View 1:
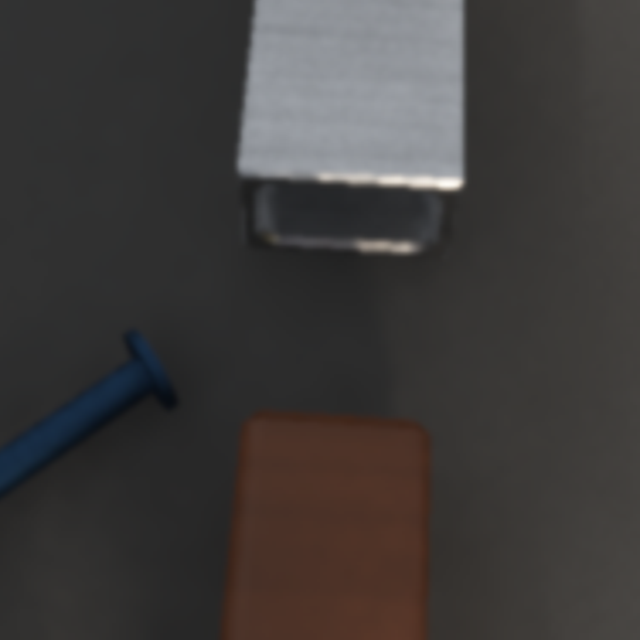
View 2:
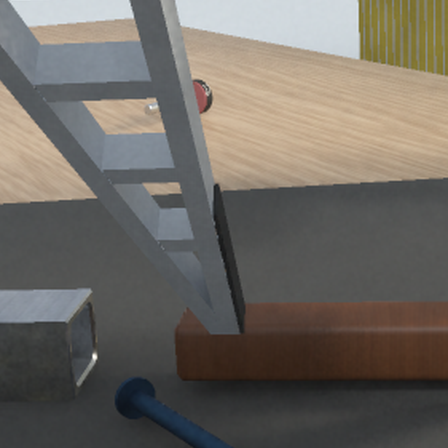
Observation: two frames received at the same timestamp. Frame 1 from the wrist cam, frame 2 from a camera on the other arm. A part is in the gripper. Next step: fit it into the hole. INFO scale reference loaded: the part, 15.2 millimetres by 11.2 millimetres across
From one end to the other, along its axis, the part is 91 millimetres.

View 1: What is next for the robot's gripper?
It's lined up and straight, so guide it straight in.
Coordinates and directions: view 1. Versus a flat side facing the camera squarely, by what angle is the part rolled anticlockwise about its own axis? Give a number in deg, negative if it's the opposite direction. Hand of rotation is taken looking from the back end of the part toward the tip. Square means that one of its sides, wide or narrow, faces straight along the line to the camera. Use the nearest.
0
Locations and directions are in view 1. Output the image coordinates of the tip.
(336, 433)
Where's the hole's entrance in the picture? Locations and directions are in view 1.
(347, 218)
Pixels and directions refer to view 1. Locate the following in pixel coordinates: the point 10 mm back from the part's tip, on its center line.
(328, 566)
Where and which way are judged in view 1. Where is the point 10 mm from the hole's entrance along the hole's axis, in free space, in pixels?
(341, 327)
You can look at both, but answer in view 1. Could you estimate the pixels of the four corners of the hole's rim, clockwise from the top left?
(260, 184), (438, 194), (429, 250), (262, 241)
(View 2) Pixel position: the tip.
(182, 341)
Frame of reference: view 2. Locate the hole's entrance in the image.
(84, 343)
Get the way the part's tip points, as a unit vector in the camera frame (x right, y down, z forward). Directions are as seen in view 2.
[-0.99, 0.01, 0.10]
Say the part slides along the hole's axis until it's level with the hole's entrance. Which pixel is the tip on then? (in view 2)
(84, 342)
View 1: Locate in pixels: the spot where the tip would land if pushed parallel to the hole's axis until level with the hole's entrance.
(347, 218)
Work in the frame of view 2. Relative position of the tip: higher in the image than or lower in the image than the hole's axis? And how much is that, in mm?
higher, 0.1 mm
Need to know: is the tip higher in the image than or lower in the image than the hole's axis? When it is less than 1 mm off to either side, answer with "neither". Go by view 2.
neither
